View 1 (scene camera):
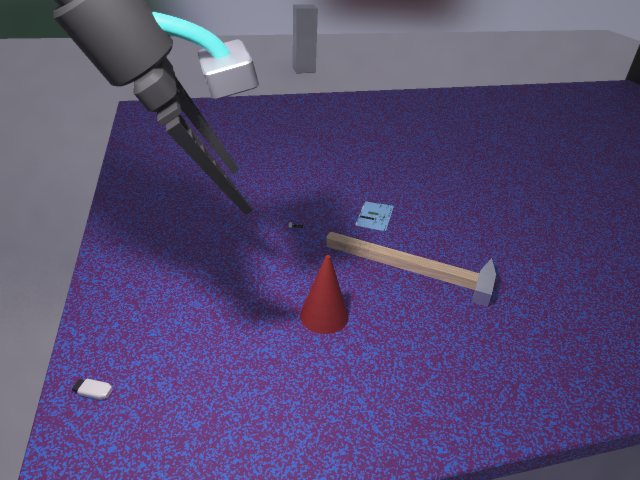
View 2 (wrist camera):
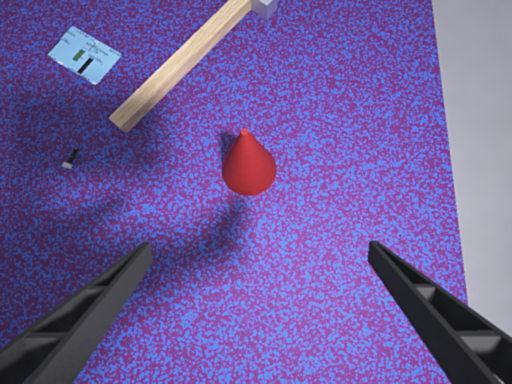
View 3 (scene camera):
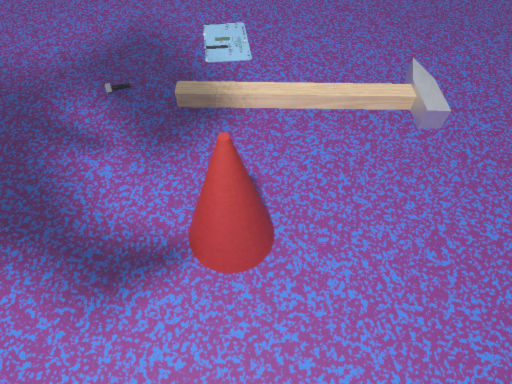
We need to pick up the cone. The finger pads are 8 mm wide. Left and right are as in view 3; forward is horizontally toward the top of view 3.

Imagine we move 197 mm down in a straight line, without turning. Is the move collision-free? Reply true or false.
true
